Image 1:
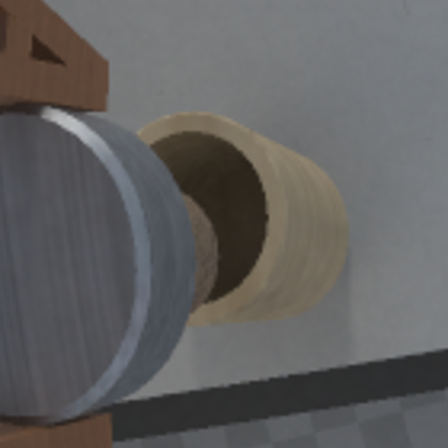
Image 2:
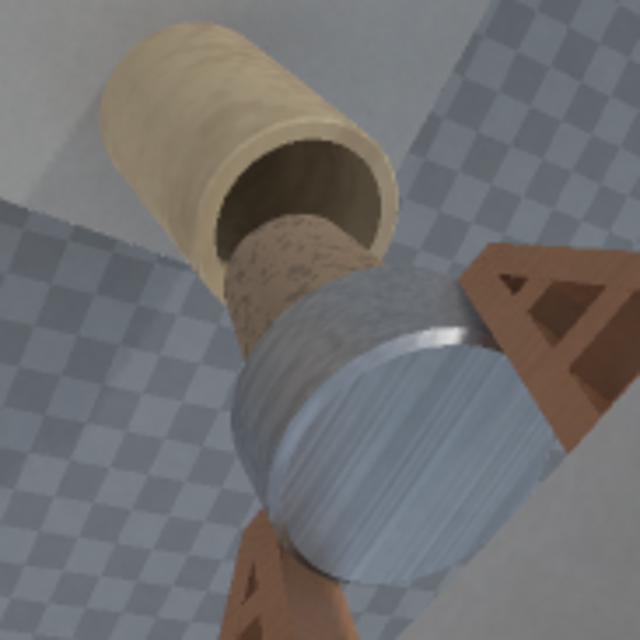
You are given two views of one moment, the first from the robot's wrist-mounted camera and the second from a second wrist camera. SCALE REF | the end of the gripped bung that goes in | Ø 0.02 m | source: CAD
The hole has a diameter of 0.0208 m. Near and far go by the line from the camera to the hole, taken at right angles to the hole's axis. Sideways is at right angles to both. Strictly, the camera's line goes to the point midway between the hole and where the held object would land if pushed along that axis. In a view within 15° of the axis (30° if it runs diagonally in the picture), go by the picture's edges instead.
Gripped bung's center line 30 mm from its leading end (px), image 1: (41, 263)
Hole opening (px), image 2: (300, 224)
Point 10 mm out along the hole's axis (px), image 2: (336, 262)
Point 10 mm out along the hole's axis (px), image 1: (161, 212)
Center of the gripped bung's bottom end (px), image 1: (158, 255)
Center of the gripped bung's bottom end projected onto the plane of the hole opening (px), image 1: (177, 257)
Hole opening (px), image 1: (189, 218)
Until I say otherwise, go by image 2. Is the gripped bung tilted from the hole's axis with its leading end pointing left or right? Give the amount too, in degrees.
Right, 3.8 deg
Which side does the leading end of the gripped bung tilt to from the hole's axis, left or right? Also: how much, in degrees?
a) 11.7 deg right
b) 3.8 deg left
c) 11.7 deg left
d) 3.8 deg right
d
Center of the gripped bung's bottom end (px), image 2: (290, 277)
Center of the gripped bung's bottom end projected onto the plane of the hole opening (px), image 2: (267, 251)
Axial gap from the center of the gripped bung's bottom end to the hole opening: 6.9 mm
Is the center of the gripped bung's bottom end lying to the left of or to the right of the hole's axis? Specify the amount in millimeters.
Left, 4.9 mm
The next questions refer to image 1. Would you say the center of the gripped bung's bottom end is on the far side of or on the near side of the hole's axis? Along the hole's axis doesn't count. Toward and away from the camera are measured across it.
Far side
